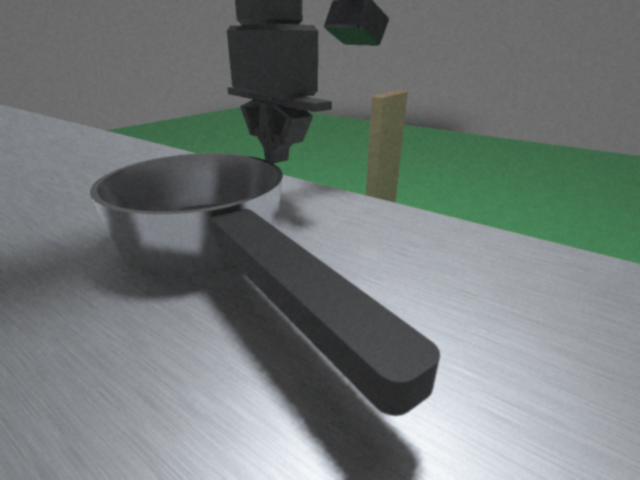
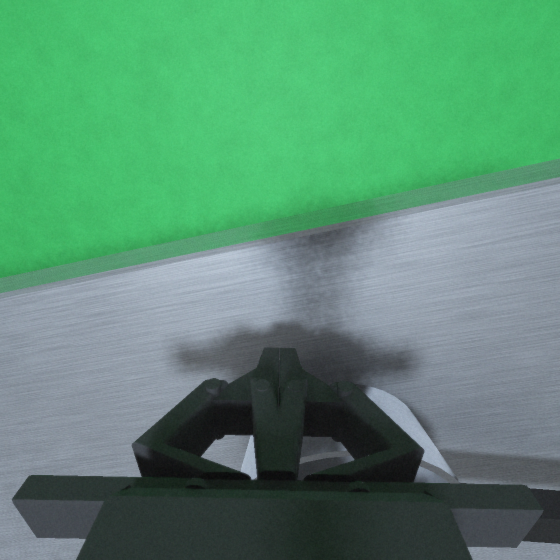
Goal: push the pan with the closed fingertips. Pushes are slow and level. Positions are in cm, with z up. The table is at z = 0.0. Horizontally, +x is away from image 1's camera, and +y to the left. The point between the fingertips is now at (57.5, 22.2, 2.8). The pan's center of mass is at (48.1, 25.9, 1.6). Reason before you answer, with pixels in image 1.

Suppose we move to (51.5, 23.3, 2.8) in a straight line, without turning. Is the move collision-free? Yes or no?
Path of the gripper's tip: (276, 160) to (252, 184)
Height above the table: 2.8 cm to 2.8 cm
After 2.8 cm, a finger hits the pan at (263, 159).
Answer: No
